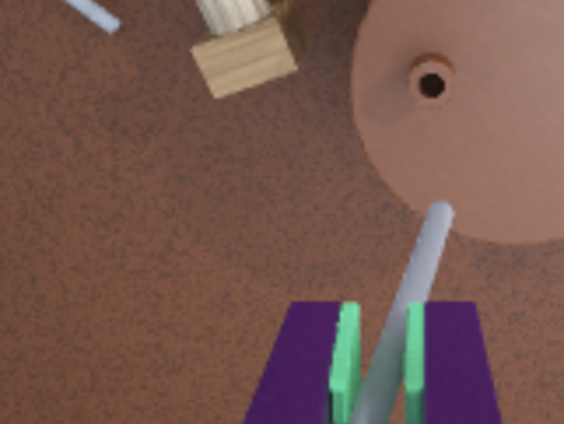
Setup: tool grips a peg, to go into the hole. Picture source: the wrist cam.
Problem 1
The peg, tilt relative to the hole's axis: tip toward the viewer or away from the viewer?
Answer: away
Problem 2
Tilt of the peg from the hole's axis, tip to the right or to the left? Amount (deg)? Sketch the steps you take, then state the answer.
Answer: Tip at [441, 211]
50 mm back along its center line: [383, 377]
If it were straight, that would be at [447, 393]
The difference has a component of 63.1 px to the left
At about 7.86 px/mm, that's 63.1 / 7.86 = 8.0 mm
Its rear end leans asin(8.0 / 50) = 9° that way, so its tip points to the right
Answer: right, 9°
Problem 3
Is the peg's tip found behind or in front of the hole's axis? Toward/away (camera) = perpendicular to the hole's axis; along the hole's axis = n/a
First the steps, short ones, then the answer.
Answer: Tip at [441, 211], hole at [431, 85]
Gap along the axis ≈ 42.0 mm
Pushed straight in, it lands at [438, 127]
Its miss has a component of 41.4 px away from the viewer
Scale that way ≈ 4.11 px/mm
Offset = 41.4 / 4.11 = 10.1 mm
Answer: behind
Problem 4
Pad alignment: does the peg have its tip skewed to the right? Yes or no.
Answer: yes
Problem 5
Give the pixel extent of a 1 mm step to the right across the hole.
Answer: 4.4
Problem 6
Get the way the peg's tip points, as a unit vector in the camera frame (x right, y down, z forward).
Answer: [0.16, -0.36, 0.92]
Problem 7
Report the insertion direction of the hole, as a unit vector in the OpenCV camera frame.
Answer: [0.00, -0.40, 0.92]
